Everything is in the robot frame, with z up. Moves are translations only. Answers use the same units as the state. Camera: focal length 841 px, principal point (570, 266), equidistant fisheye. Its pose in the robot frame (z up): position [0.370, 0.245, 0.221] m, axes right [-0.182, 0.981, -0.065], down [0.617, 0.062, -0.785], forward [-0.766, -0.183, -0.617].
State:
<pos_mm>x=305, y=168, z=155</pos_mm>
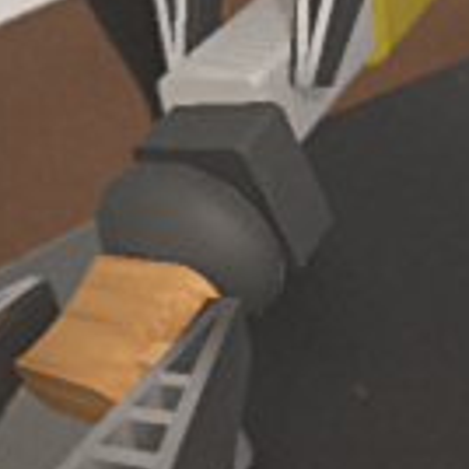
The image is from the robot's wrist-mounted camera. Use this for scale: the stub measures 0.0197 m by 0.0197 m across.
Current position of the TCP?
x=305, y=168, z=155
